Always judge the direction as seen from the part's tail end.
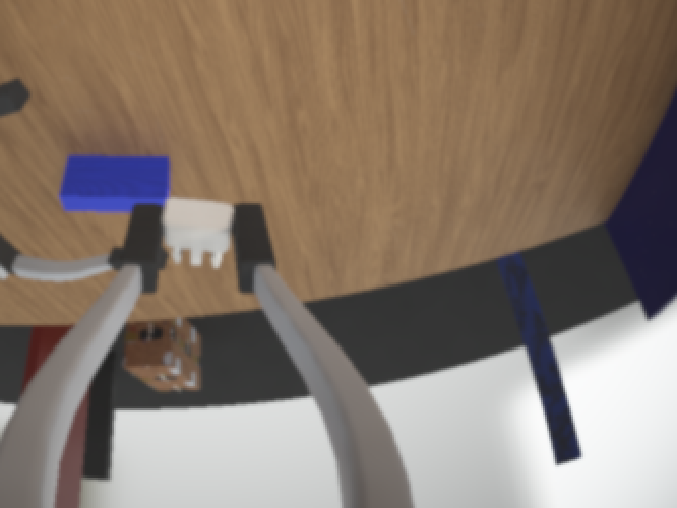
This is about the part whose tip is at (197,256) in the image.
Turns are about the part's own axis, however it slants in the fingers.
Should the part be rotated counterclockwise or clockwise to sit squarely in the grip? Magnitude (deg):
Counterclockwise, 7.3°
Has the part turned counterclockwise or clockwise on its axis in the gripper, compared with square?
Clockwise
